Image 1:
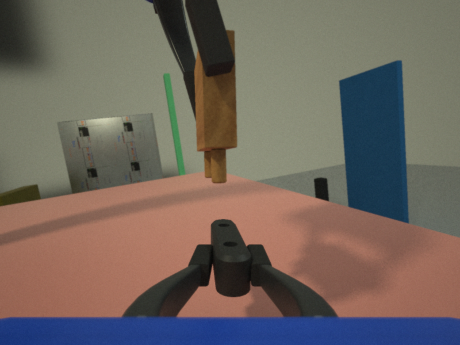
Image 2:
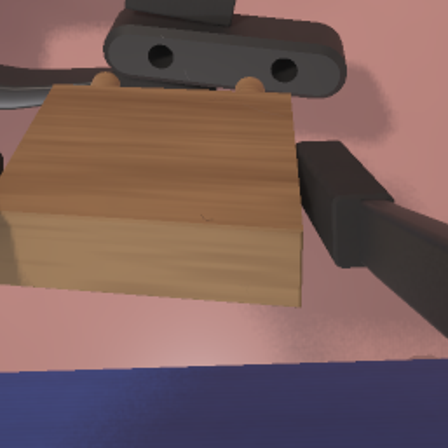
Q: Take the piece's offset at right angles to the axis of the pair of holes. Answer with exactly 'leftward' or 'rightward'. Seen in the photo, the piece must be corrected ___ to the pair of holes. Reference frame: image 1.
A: rightward

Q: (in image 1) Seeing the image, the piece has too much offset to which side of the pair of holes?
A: The left

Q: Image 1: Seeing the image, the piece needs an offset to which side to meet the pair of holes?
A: The right

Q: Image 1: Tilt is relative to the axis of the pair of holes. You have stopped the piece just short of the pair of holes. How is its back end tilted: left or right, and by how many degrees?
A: Left, 2°

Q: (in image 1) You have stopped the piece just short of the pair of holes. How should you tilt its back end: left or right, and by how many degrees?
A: Right, 2°

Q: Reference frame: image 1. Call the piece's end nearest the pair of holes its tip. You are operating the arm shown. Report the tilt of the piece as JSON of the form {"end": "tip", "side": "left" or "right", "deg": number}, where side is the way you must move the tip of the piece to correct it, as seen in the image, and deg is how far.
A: {"end": "tip", "side": "left", "deg": 2}

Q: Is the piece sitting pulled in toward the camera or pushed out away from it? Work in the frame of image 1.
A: Pulled in toward the camera, 8.9 mm.

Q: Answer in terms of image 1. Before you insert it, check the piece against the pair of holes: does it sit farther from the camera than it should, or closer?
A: Closer

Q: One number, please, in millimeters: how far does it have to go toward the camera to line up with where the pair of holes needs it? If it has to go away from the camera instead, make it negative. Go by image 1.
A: -8.9 mm
